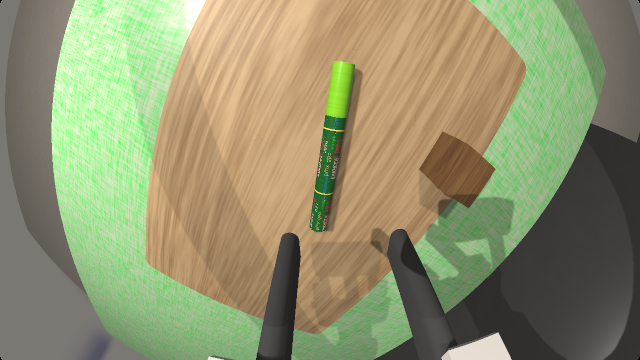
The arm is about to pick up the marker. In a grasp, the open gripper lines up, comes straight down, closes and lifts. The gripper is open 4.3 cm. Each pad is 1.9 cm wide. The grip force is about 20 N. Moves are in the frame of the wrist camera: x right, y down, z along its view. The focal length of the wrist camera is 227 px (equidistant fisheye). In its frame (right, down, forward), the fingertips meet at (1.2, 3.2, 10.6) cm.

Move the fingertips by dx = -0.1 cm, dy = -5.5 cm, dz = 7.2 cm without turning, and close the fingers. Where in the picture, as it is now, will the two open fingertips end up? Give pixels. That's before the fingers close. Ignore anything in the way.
(307, 150) and (361, 149)

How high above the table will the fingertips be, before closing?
0.5 cm

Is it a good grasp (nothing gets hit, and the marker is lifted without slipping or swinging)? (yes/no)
yes

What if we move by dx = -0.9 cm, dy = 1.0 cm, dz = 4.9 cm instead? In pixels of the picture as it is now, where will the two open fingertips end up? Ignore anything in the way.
(294, 240) and (355, 239)

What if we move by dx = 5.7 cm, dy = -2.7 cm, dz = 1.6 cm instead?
(404, 188) and (465, 186)
